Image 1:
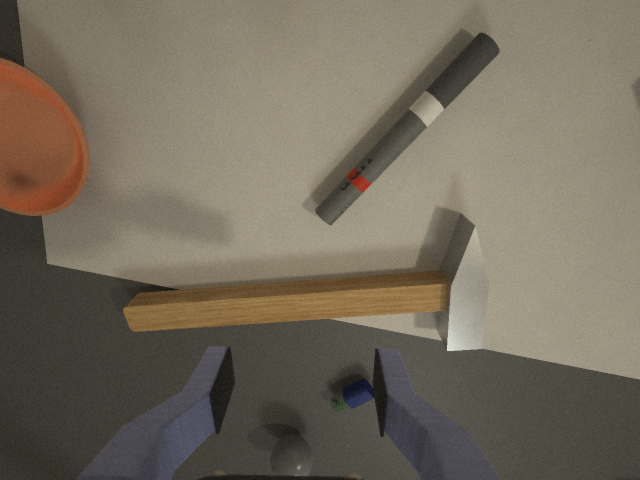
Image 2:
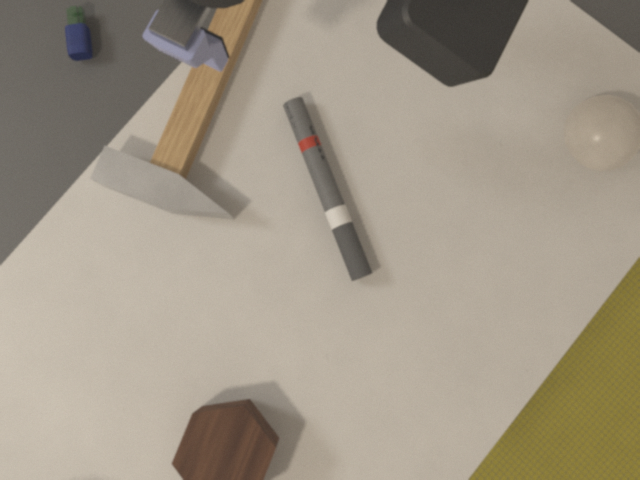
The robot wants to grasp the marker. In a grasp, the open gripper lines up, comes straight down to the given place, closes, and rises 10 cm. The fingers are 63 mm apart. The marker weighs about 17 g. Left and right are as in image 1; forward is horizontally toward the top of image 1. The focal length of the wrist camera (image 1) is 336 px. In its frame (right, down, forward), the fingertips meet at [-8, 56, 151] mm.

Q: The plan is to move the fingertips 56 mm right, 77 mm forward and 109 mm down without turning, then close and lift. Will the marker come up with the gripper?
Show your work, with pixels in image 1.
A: Open fingertips: [349, 152] and [446, 153]
Their height above the table: 4 mm
Way in: clear.
The fingers overlap it by 12 mm from their tips.
Width at the pads: 33 mm
Once gripped, the pads press on it head-on.
Weight: about 17 g
Center of mass: [398, 138], 12 mm horizontally from the middle of where it's gripped
The pads can hold that.
Answer: Yes

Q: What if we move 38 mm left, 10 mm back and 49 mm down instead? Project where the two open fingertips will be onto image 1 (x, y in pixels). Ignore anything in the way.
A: [192, 317] and [298, 318]

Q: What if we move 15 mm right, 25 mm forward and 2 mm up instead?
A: [260, 322] and [413, 323]

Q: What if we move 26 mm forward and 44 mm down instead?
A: [249, 266] and [366, 267]

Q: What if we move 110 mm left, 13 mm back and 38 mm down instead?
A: [61, 330] and [169, 331]
